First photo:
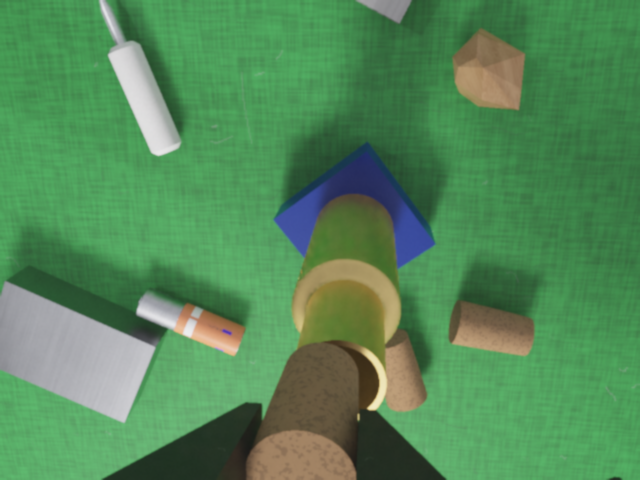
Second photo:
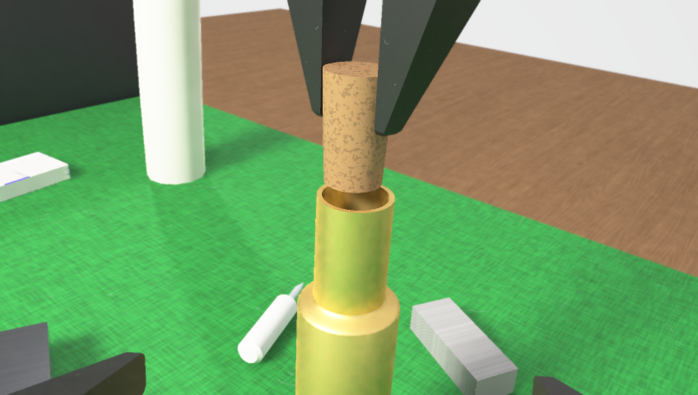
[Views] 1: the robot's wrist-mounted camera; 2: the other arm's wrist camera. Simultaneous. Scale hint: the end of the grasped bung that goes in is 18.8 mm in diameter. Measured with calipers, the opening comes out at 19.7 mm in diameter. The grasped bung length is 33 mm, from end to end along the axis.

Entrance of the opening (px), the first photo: [338, 382]
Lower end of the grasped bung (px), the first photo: [321, 375]
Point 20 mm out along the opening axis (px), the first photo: [332, 438]
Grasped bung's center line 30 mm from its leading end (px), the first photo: [303, 465]
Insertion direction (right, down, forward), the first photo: [0.08, -0.33, 0.94]
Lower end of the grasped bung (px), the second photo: [352, 181]
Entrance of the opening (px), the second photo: [355, 195]
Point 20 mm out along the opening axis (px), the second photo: [360, 129]
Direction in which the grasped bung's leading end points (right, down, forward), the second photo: [-0.05, 0.92, 0.40]
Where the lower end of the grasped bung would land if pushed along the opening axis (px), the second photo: [352, 188]
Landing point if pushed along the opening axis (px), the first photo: [322, 370]

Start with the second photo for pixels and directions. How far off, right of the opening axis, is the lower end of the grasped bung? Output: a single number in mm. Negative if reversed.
-1.1

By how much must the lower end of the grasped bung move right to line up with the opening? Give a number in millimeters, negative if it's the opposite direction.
1.1

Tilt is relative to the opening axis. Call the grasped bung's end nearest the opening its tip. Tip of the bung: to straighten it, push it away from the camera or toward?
Away

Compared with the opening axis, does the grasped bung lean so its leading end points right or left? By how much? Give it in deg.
0 degrees

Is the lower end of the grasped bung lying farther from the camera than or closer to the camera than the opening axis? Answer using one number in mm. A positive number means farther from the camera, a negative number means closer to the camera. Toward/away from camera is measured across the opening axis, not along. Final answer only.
4.8

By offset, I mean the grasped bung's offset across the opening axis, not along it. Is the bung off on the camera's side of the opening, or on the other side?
the other side

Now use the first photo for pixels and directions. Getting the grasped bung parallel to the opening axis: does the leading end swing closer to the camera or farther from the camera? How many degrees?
Closer, 1 degree
